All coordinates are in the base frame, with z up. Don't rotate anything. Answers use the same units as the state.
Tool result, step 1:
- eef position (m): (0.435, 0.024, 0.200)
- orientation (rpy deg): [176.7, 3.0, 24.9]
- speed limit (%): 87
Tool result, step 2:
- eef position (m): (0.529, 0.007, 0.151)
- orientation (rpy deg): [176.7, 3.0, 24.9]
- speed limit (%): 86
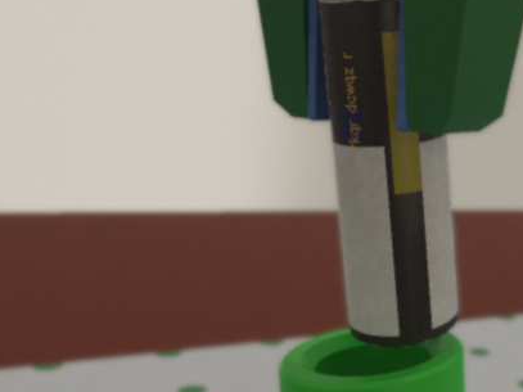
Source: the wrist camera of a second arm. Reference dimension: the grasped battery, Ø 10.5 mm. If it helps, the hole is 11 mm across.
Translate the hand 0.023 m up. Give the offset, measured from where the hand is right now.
(0.000, 0.000, 0.023)
